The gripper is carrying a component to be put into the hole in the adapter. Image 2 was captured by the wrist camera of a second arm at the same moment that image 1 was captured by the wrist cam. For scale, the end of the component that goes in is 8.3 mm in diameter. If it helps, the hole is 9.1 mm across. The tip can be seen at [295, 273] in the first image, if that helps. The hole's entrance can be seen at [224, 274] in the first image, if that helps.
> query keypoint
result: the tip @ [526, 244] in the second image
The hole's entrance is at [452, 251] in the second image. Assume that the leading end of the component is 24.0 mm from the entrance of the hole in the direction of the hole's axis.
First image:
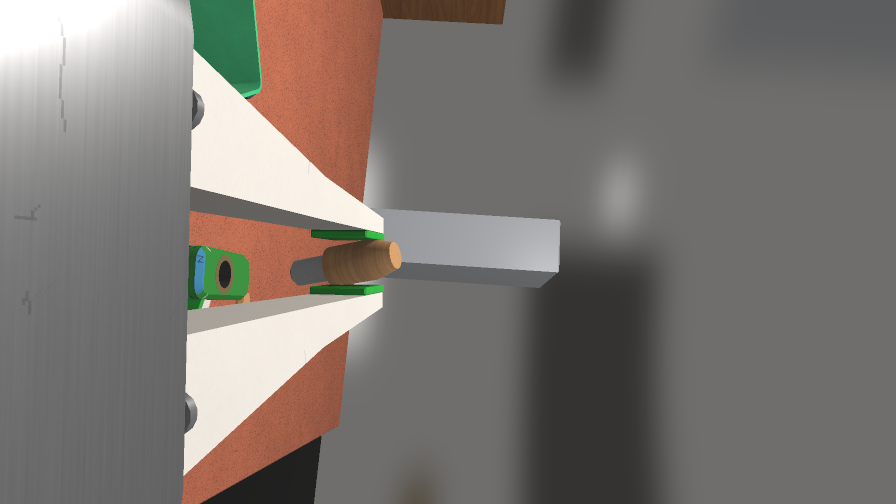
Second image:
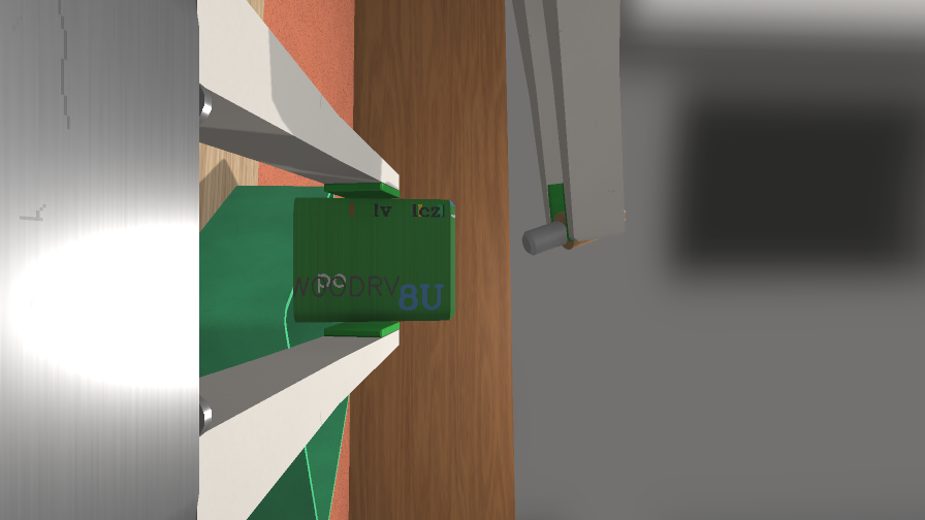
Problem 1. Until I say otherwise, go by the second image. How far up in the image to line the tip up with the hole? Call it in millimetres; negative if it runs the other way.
-2.4
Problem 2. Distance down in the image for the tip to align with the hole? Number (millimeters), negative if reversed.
2.4
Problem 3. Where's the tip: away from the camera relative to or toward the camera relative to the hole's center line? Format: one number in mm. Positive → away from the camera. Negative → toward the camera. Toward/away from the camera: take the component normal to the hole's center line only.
0.6
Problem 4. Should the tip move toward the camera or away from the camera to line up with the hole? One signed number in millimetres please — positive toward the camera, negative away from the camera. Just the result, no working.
0.6
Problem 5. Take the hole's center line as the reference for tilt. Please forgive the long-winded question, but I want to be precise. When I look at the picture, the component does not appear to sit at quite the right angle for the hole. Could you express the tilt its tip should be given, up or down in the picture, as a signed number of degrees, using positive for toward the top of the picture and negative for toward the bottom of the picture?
+18°
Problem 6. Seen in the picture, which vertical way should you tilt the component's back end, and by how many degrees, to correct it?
Down, 18°
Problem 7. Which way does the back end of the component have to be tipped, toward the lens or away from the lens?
Toward the lens
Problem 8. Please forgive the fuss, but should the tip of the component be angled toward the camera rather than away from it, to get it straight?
No
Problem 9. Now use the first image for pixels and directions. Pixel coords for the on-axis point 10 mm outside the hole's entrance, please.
[255, 274]
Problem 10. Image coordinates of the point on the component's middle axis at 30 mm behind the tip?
[378, 258]
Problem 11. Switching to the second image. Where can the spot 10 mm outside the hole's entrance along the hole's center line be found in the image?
[484, 251]
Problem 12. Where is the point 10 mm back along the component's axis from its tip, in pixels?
[553, 235]
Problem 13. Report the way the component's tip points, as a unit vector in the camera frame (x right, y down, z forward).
[-0.91, 0.31, -0.27]
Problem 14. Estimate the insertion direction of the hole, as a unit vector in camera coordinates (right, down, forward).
[-0.99, 0.00, -0.13]
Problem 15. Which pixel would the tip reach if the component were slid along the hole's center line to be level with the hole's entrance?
[452, 244]
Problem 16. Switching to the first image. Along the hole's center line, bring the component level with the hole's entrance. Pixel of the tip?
[221, 272]
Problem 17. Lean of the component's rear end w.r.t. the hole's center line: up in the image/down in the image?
up
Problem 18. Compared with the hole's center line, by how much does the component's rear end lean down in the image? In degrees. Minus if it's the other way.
-10
